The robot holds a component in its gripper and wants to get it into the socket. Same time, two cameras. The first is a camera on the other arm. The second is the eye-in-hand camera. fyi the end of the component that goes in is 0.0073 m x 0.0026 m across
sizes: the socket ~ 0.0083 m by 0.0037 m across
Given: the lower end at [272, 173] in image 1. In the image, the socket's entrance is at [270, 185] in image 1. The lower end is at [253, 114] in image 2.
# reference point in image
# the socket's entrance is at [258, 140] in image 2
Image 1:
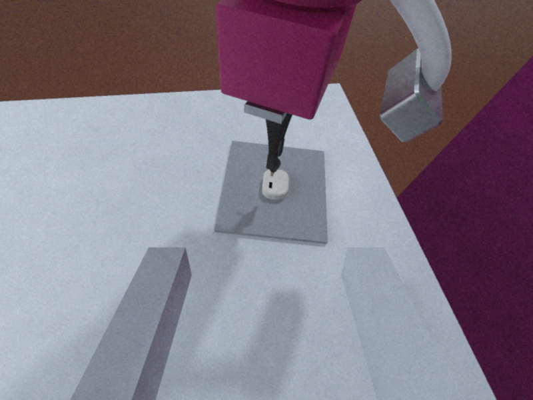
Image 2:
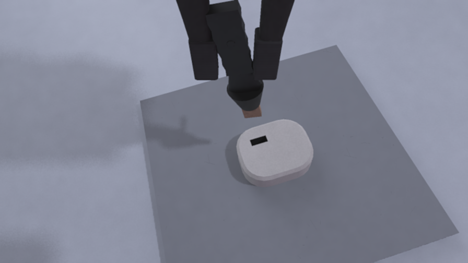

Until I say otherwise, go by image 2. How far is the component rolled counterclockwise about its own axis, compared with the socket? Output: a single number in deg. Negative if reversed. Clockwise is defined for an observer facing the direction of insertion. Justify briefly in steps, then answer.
Across its lower end, its midline runs from [244, 115] to [261, 113]
Matched to the socket, that would run from [245, 117] to [261, 111]
So it's rolled about 16° clockwise
Answer: -16
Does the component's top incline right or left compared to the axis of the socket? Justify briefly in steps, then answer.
Lower end at [253, 114]
50 mm back along its center line: [227, 25]
If it were straight, that would be at [246, 19]
The difference has a component of 19.7 px left
At about 3.53 px/mm, that's 19.7 / 3.53 = 5.6 mm
Its top leans asin(5.6 / 50) = 6° that way, so its lower end points right
Answer: left
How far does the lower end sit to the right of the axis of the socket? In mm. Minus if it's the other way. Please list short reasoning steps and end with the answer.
Lower end at [253, 114], socket at [258, 140]
Gap along the axis ≈ 24.6 mm
Pushed straight in, it lands at [255, 141]
Its miss has a component of 3.8 px left
Scale that way ≈ 2.03 px/mm
Offset = 3.8 / 2.03 = 1.9 mm
Answer: -1.9
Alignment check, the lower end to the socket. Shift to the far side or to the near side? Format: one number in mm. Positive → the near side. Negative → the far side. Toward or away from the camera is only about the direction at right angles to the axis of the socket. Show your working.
Image 2: lower end at [253, 114], socket at [258, 140]
Image 1: lower end at [272, 173], socket at [270, 185]
Let g be the gap along the axis, d the offset away from image 2's camera, and s the offset to the right in image 2
s ≈ -1.9 mm
In image 2 it looks 11.0 mm out along the axis: 0.47 g + 0.88 d + 0.01 s = 11.0
In image 1 it looks 0.2 mm across the axis (right is positive): -0.98 d + 0.21 s = 0.2
Solving: g = 24.6 mm, d = -0.6 mm
Answer: -0.6
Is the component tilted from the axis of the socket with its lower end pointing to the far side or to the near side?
far side
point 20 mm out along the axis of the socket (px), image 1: [272, 174]
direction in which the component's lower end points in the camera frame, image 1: [-0.06, 0.41, 0.91]
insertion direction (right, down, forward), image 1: [-0.08, 0.51, 0.86]
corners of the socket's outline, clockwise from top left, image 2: [249, 140], [265, 135], [268, 141], [251, 146]
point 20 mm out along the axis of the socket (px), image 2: [257, 119]
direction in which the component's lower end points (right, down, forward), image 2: [0.19, 0.46, 0.87]
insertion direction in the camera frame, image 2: [0.08, 0.50, 0.86]
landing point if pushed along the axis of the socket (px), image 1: [270, 186]
